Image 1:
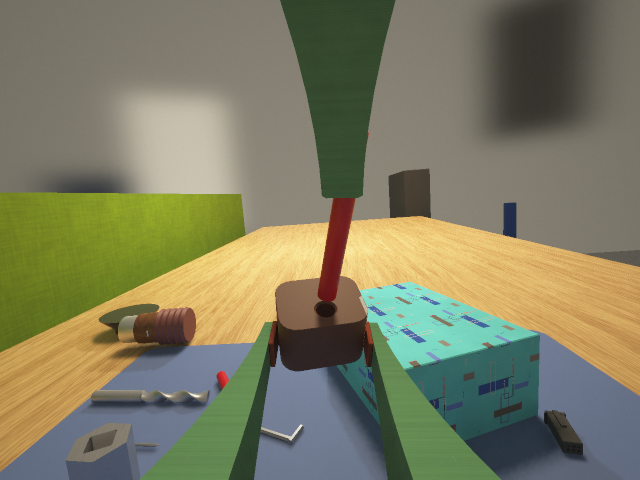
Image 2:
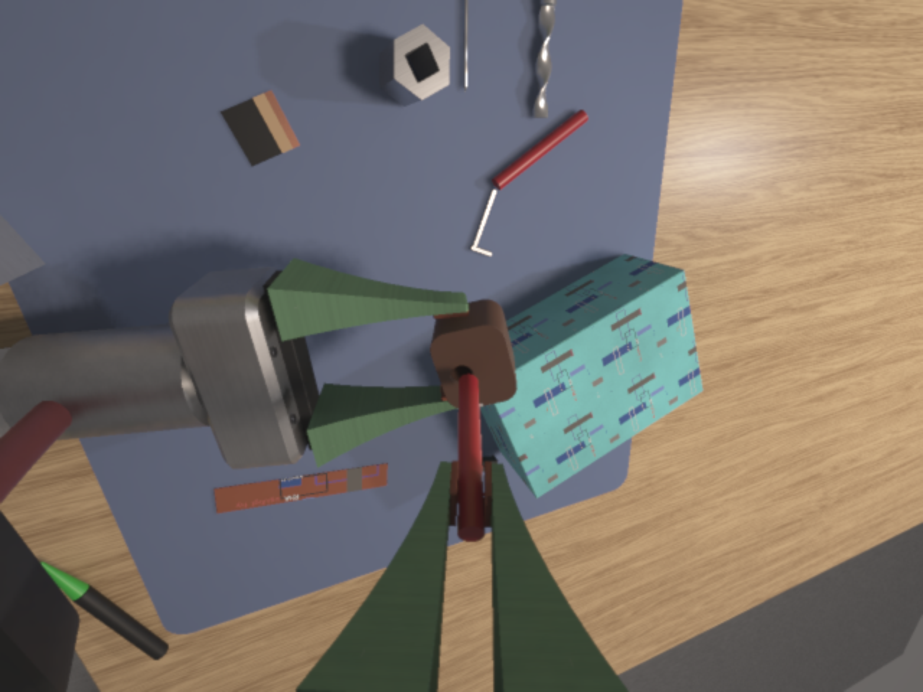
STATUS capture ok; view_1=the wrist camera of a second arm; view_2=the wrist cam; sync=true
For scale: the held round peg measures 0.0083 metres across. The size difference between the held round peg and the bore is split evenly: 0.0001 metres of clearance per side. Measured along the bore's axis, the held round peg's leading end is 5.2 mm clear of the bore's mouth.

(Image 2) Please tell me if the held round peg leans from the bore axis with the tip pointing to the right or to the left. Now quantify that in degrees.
2° left
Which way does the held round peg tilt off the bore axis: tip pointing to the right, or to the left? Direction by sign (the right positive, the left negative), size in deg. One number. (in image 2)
-2
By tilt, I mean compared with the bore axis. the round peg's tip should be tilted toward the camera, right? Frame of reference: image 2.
no
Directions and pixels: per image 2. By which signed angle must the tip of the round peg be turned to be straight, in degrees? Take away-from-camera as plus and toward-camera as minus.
+6°
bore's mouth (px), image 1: (325, 308)
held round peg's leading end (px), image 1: (326, 295)
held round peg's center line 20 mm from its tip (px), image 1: (333, 257)
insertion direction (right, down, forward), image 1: [-0.02, 0.85, 0.52]
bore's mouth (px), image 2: (461, 374)
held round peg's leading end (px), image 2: (468, 382)
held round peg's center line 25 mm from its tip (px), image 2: (469, 424)
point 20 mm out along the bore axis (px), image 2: (459, 402)
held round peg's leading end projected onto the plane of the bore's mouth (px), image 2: (468, 375)
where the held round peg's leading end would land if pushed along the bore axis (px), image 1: (326, 304)
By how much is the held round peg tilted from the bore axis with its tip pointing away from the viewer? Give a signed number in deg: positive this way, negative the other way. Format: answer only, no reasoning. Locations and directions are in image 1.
-2
